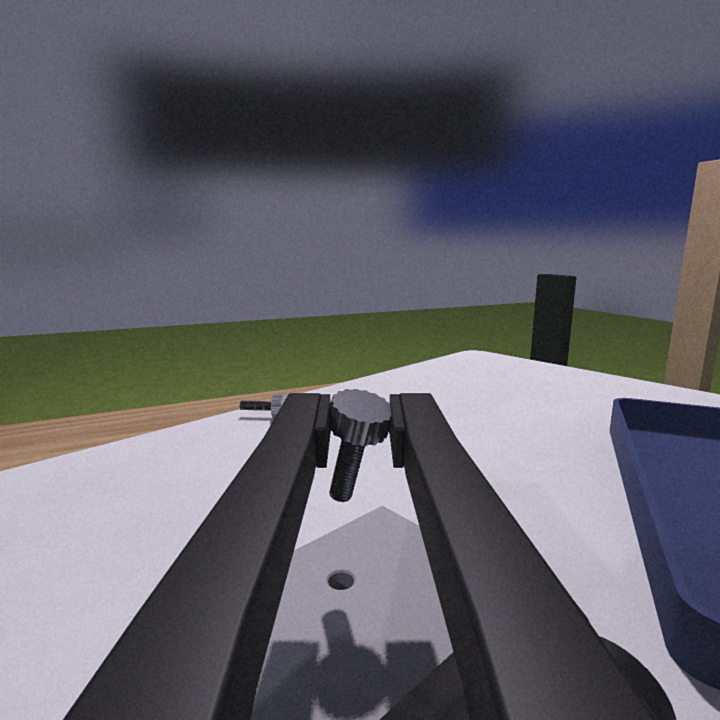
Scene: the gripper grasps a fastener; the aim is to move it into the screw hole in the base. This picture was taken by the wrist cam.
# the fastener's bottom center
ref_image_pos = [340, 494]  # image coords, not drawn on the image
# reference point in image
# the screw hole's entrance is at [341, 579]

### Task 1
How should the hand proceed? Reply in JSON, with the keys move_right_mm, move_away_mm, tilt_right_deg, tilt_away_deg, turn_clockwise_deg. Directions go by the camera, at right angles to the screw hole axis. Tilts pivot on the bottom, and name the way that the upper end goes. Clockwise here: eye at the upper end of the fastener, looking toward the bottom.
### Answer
{"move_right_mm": 0.0, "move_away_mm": 0.1, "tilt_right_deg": -12, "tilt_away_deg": 12, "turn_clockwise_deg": 0}
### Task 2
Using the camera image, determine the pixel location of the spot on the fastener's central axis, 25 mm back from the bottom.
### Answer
[362, 408]
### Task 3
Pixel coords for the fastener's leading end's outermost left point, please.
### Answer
[328, 492]
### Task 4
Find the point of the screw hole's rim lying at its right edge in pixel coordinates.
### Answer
[354, 579]
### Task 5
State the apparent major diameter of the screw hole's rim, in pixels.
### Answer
26 px
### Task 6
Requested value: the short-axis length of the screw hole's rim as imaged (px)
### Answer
18 px
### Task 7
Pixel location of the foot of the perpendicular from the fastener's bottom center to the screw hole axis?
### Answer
[340, 494]
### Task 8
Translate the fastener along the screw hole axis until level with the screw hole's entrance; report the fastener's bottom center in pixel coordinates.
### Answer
[341, 579]
